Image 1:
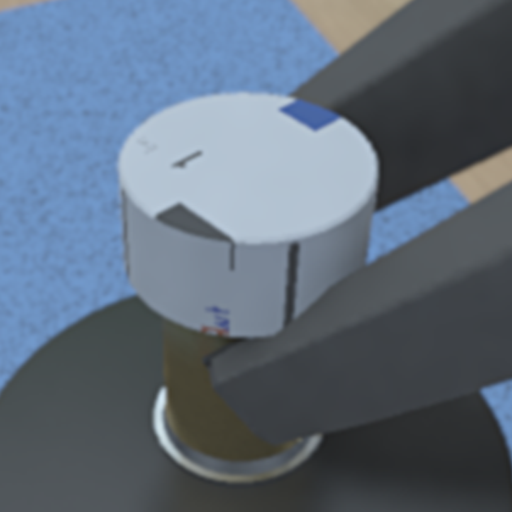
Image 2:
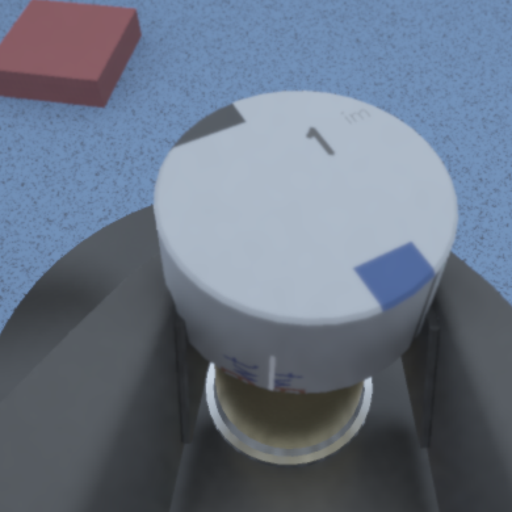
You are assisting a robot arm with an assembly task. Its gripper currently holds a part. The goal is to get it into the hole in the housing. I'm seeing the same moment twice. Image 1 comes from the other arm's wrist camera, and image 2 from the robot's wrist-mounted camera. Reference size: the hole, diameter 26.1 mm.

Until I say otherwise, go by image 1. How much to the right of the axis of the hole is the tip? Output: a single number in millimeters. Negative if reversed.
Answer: 0

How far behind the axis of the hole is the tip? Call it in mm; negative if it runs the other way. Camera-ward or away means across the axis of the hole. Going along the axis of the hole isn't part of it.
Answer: 0

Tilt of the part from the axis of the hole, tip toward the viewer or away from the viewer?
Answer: Toward

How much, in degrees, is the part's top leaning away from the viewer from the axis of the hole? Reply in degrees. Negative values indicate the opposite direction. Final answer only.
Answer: 3

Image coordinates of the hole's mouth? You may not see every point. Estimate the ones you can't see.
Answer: (239, 414)

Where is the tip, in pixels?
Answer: (239, 406)

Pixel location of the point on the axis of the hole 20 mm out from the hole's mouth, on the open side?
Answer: (240, 331)

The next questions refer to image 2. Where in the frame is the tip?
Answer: (288, 376)

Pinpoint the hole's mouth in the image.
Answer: (289, 382)

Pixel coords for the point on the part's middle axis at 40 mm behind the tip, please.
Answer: (302, 234)

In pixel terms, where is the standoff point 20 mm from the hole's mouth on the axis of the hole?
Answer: (287, 320)

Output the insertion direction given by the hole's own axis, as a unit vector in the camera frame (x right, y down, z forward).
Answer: [0.01, 0.65, 0.76]

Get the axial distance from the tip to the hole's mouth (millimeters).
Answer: 2 mm

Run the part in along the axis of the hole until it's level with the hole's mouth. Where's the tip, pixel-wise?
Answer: (289, 382)

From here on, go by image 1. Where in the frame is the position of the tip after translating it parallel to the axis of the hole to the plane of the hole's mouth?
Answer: (238, 414)
